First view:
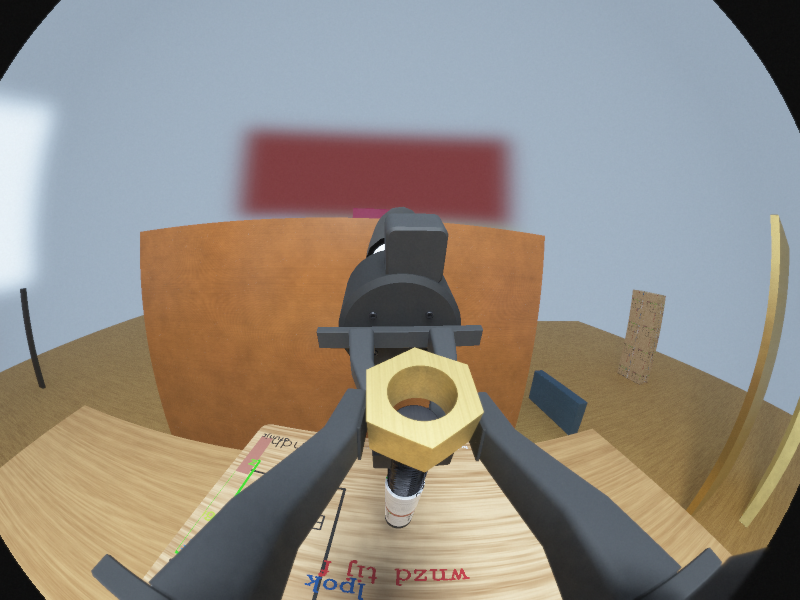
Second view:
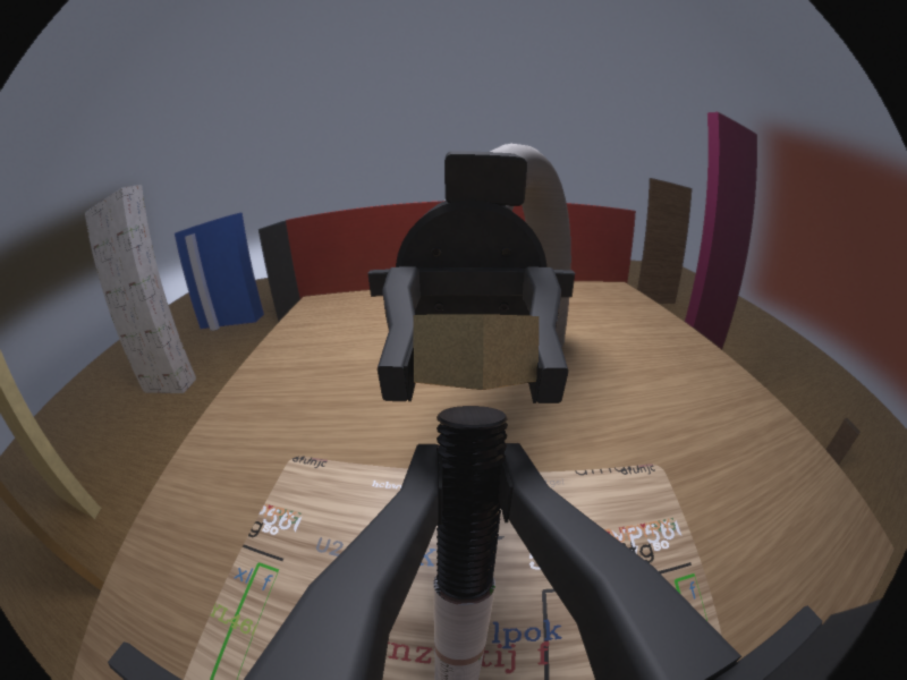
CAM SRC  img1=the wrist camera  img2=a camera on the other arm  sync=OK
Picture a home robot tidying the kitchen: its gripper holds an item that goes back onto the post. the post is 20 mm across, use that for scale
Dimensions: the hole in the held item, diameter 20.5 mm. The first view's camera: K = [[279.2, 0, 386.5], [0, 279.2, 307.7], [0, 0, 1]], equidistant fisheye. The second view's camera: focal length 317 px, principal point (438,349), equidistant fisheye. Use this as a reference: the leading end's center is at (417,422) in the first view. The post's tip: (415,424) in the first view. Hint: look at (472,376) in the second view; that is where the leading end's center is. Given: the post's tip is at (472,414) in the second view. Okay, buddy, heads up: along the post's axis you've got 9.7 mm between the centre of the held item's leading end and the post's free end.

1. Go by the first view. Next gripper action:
Move the item 0.7 mm left and 4.7 mm away from the camera. Then push it straight on.
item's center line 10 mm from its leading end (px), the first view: (420,405)
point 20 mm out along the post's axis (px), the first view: (420,392)
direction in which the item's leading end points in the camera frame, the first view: [0.00, 0.82, 0.58]
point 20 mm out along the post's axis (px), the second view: (473,341)
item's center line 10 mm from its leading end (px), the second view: (473,340)
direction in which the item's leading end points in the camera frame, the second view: [0.00, 1.00, 0.09]
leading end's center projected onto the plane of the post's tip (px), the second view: (472,409)
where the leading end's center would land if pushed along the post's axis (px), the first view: (415,435)

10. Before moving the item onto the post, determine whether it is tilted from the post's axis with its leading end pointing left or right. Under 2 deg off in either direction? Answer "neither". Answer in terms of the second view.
neither
